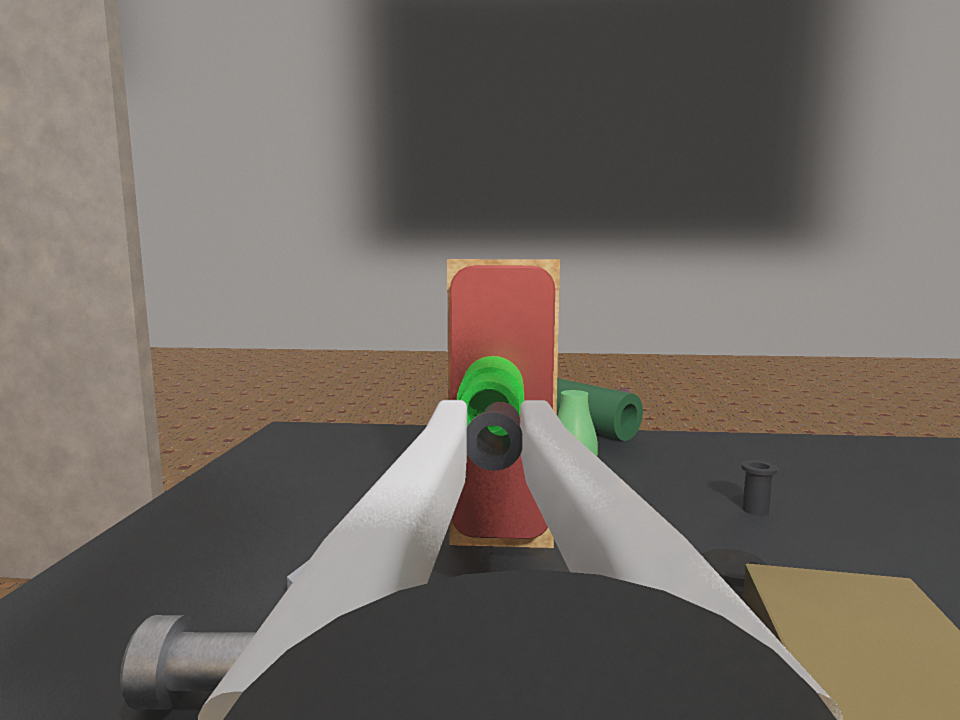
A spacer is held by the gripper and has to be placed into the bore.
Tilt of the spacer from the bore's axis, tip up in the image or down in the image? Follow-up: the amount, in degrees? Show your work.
Tip at (500, 420)
20 mm back along its center line: (494, 437)
If it were straight, that would be at (499, 439)
The difference has a component of 1.7 px up in the image
At about 3.34 px/mm, that's 1.7 / 3.34 = 0.5 mm
Its back end leans asin(0.5 / 20) = 1° that way, so its tip points down in the image
Final answer: down, 1 degree
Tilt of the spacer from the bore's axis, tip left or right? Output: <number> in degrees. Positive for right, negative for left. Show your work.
Tip at (500, 420)
20 mm back along its center line: (494, 437)
If it were straight, that would be at (499, 439)
The difference has a component of 4.4 px left
At about 3.47 px/mm, that's 4.4 / 3.47 = 1.3 mm
Its back end leans asin(1.3 / 20) = 4° that way, so its tip points right
Final answer: +4
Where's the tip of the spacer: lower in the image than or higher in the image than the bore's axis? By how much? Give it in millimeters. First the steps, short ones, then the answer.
Tip at (500, 420), bore at (488, 410)
Gap along the axis ≈ 15.7 mm
Pushed straight in, it lands at (501, 408)
Its miss has a component of 2.5 px up in the image
Scale that way ≈ 2.81 px/mm
Offset = 2.5 / 2.81 = 0.9 mm
Final answer: higher, 0.9 mm
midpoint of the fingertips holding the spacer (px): (493, 428)
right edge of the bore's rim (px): (510, 411)
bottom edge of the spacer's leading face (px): (500, 439)
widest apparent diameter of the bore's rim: 43 px
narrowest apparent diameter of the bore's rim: 41 px
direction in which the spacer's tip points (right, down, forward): [0.12, -0.15, 0.98]
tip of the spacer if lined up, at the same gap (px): (486, 423)
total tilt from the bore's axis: 4 degrees
